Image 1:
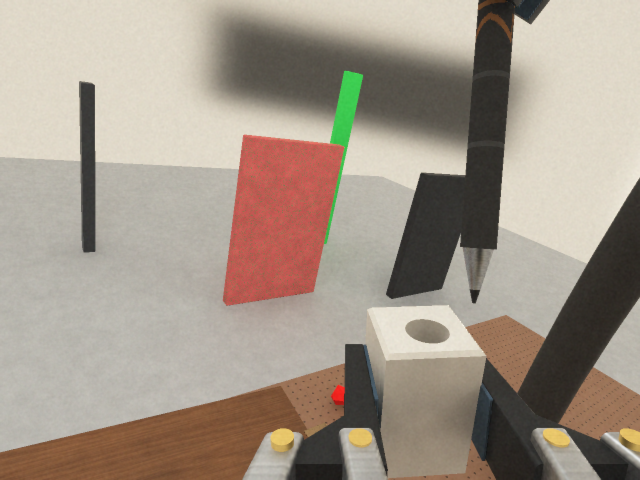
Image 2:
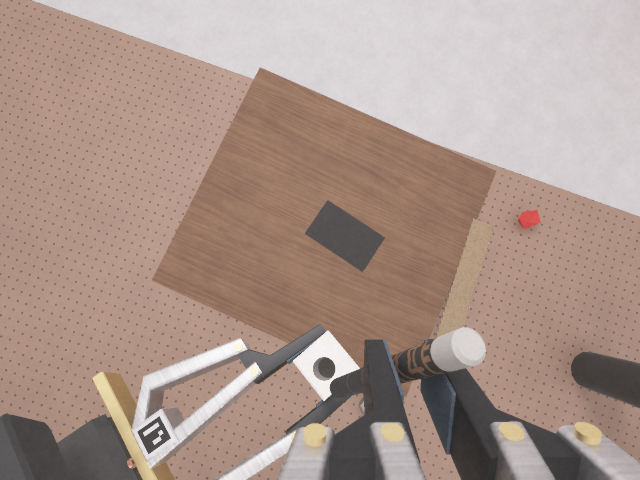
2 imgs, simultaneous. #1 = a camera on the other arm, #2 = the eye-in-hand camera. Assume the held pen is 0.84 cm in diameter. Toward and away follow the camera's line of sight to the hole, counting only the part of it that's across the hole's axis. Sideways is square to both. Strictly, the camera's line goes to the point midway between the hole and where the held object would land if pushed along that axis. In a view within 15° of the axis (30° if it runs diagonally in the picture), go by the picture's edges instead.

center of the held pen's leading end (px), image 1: (473, 303)
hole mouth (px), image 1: (427, 330)
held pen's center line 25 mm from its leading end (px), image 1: (481, 200)
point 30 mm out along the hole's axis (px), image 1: (440, 220)
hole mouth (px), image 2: (324, 368)
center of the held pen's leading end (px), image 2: (330, 390)
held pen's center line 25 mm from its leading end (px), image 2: (347, 385)
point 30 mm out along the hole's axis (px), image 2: (319, 370)
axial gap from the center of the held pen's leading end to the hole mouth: 9.6 mm
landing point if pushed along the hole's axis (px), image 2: (331, 389)
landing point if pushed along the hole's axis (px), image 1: (468, 336)
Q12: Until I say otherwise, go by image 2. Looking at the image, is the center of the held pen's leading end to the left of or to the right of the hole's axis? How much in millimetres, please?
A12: 3.6 mm right
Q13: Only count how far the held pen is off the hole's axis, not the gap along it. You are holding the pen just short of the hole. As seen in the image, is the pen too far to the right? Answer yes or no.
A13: Yes
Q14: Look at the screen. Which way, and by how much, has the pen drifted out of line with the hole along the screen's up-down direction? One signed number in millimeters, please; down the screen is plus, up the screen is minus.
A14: +9.5 mm
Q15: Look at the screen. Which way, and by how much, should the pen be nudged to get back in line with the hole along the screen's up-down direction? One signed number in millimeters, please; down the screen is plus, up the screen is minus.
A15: -9.5 mm
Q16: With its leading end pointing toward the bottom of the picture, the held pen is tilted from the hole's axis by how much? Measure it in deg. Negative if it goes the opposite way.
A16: 8
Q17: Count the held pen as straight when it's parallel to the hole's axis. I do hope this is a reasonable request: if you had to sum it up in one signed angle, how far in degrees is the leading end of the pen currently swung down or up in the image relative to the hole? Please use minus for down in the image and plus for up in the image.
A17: -8°
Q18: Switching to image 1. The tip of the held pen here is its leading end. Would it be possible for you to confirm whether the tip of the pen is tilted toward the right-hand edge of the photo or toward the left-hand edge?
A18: It is tilted toward the right-hand edge.
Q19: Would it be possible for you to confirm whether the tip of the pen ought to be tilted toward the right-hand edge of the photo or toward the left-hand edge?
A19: It ought to be tilted toward the left-hand edge.
